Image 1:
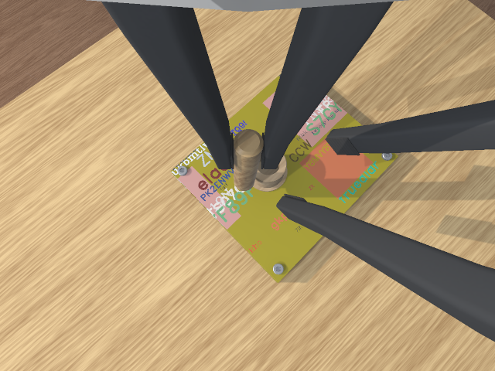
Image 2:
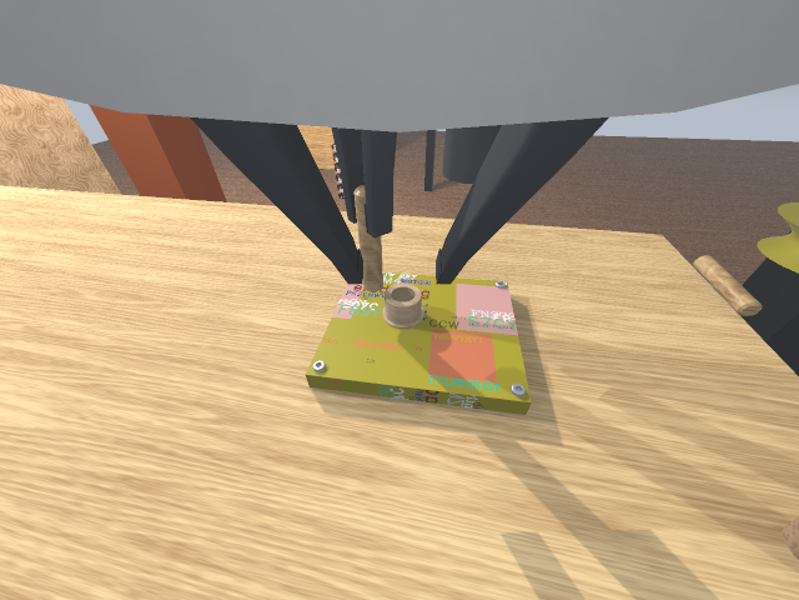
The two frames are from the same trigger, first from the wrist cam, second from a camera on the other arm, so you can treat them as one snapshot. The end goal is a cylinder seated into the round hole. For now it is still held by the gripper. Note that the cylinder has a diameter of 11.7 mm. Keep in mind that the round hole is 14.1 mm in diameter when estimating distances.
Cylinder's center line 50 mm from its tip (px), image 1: (247, 150)
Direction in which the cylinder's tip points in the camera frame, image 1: [-0.04, 0.25, 0.97]
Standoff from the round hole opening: 1.8 mm
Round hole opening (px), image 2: (403, 294)
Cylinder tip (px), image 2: (373, 287)
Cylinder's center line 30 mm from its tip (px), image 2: (370, 243)
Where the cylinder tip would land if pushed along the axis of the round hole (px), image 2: (373, 289)
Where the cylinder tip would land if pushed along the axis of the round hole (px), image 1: (244, 182)
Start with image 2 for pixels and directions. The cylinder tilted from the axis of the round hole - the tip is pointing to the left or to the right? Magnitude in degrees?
Left, 1 deg
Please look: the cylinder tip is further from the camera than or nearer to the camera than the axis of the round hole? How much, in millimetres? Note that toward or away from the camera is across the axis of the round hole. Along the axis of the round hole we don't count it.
Further, 5.2 mm
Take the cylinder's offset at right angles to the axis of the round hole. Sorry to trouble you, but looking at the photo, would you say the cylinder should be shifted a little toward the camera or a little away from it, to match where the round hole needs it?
toward
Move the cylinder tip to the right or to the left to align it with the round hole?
Right
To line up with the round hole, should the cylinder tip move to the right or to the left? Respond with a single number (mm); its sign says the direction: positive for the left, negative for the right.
-17.2
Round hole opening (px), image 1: (268, 163)
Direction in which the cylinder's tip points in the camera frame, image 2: [0.00, 0.74, 0.67]
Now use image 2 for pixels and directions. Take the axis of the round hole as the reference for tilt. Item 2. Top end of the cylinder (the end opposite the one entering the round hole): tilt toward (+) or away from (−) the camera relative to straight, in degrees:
2°
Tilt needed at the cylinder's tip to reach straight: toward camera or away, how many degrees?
Toward, 2°
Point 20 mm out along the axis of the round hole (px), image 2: (403, 265)
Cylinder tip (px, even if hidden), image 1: (244, 181)
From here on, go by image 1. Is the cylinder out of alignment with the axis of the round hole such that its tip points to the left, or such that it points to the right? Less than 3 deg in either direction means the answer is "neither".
neither
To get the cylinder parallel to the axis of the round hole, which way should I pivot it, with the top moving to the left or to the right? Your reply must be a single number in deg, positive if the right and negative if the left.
-2
